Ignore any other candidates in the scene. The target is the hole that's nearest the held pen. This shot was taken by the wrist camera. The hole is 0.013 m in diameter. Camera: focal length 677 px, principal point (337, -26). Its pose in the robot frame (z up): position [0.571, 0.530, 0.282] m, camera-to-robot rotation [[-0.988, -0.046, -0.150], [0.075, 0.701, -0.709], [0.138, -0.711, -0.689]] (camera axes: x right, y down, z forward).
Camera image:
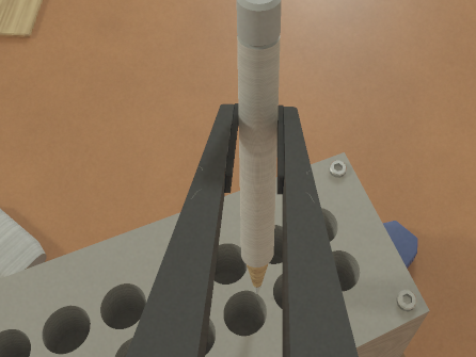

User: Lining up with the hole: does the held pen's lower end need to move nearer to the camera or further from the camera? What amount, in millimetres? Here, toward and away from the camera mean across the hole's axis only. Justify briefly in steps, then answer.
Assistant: Bottom at (257, 292), hole at (245, 312)
Gap along the axis ≈ 3.5 mm
Pushed straight in, it lands at (256, 297)
Its miss has a component of 16.8 px further from the camera
Scale that way ≈ 3.46 px/mm
Offset = 16.8 / 3.46 = 4.9 mm
Answer: nearer, 4.9 mm
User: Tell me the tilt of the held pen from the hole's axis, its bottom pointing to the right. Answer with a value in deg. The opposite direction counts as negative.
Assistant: 4
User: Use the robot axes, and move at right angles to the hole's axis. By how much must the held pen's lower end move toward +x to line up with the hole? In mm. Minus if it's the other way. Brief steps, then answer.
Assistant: Move to the right ≈ -2.8 mm, along [-0.99, 0.12, 0.00]
Move further from the camera ≈ -4.9 mm, along [-0.12, -0.99, 0.00]
x: -2.8 × -0.99 + -4.9 × -0.12 = 3.4 mm
Answer: 3.4
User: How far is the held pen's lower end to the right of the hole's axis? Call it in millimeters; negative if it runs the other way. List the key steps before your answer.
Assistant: Bottom at (257, 292), hole at (245, 312)
Gap along the axis ≈ 3.5 mm
Pushed straight in, it lands at (256, 297)
Its miss has a component of 9.2 px to the right
Scale that way ≈ 3.3 px/mm
Offset = 9.2 / 3.3 = 2.8 mm
Answer: 2.8
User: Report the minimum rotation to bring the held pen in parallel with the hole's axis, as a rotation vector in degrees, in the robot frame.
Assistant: [-9, -3, 0]
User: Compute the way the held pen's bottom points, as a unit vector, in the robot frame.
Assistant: [-0.05, 0.16, -0.99]
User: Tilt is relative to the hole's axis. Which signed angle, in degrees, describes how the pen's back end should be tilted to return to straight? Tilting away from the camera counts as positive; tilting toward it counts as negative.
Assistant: -9°
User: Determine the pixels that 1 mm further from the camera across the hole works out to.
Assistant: 3.5
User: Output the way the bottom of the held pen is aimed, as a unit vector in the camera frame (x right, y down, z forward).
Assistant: [-0.07, 0.81, 0.58]
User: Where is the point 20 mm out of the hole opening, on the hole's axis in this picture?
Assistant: (248, 286)
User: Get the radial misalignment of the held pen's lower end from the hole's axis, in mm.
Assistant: 5.6 mm
